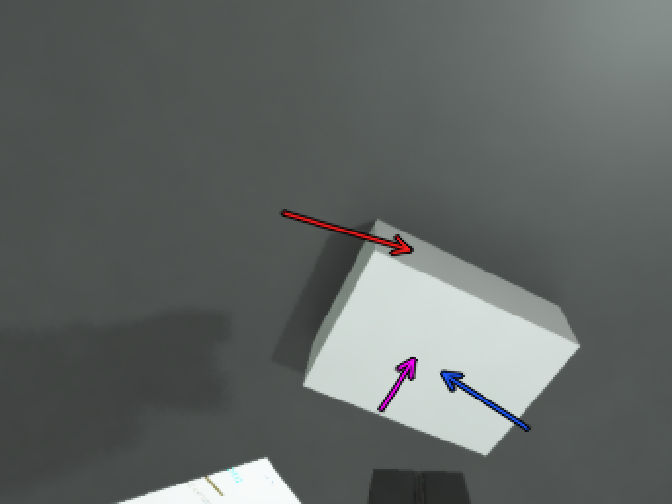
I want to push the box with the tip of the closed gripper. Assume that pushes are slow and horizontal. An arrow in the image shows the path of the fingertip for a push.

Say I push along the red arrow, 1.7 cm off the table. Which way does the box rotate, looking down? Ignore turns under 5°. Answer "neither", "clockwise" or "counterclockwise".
clockwise
